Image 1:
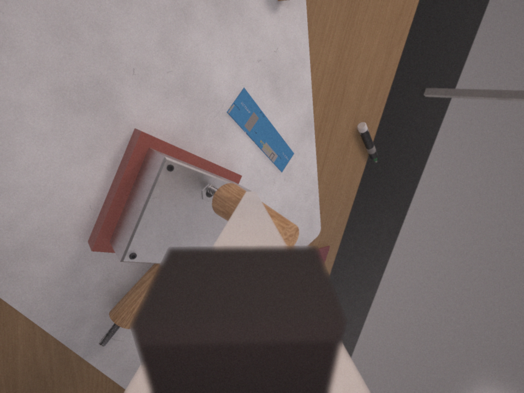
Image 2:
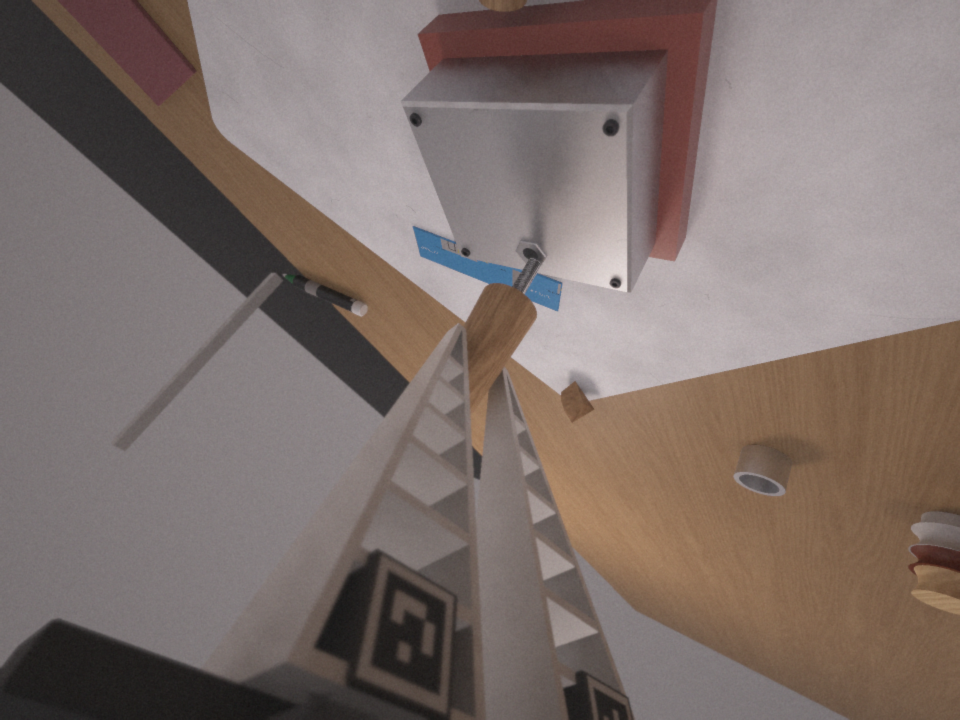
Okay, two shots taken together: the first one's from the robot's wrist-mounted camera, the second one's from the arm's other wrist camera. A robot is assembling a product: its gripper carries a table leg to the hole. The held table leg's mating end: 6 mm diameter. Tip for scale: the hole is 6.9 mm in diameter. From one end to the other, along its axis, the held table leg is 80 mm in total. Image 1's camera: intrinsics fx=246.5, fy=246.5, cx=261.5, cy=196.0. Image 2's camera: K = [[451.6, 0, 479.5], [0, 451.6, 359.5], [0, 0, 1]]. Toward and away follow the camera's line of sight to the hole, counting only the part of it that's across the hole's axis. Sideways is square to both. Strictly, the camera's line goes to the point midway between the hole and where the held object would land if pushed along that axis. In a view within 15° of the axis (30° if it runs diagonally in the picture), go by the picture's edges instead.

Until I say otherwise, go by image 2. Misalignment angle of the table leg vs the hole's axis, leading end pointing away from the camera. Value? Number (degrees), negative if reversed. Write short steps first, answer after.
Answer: If it were straight, the table leg would be seen about 53° from end-on
It's seen about 52° from end-on
Its tail end leans 53 - 52 = 1° closer to the camera, so its leading end points farther from the camera
Answer: 1

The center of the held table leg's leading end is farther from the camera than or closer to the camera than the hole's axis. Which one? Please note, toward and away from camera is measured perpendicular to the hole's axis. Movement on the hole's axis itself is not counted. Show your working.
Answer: Image 2: leading end at (534, 263), hole at (530, 254)
Image 1: leading end at (210, 188), hole at (210, 193)
Let g be the gap along the axis, d the offset away from image 2's camera, and s the offset to the right in image 2
s ≈ 3.5 mm
In image 2 it looks 2.0 mm out along the axis: 0.79 g + 0.61 d - 0.01 s = 2.0
In image 1 it looks -2.7 mm across the axis (down is positive): -0.93 d - 0.36 s = -2.7
Solving: g = 1.4 mm, d = 1.5 mm
Answer: Farther
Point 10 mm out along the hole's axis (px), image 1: (217, 197)
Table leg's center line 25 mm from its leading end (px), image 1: (228, 200)
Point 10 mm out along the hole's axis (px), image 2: (519, 271)
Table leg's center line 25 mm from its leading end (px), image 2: (507, 307)
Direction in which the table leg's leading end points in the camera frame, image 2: [0.47, -0.78, 0.42]
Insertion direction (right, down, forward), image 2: [0.49, -0.78, 0.39]
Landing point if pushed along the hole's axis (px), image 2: (536, 261)
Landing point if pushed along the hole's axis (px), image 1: (209, 188)

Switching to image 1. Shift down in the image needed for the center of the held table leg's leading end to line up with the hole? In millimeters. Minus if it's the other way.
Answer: 2.8

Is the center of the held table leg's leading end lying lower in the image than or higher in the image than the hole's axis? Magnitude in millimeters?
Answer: 2.8 mm higher

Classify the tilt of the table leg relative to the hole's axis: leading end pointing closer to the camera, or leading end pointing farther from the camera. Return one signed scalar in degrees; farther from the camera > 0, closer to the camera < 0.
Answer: 1
